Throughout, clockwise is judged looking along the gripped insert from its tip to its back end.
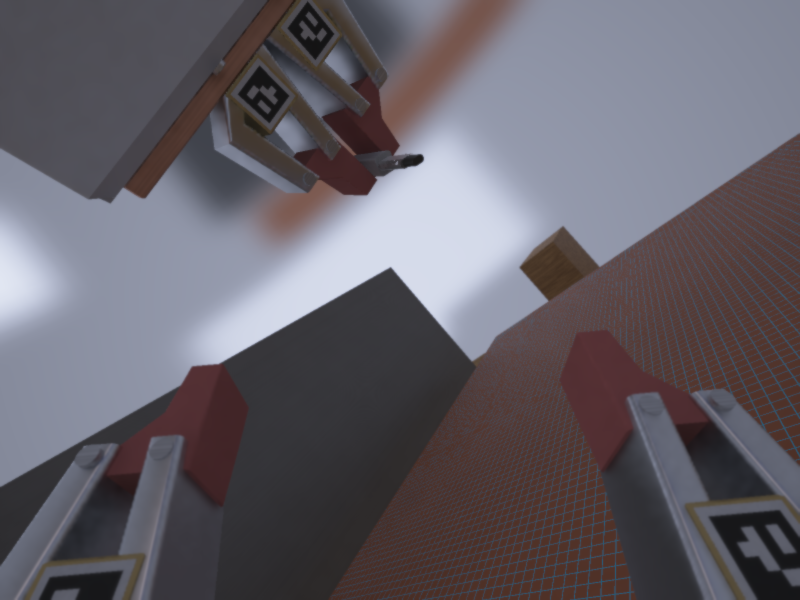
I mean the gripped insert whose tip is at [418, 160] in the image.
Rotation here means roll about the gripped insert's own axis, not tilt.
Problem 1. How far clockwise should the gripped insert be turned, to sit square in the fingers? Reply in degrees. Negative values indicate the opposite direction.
-23

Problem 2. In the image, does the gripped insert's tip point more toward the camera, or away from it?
Toward
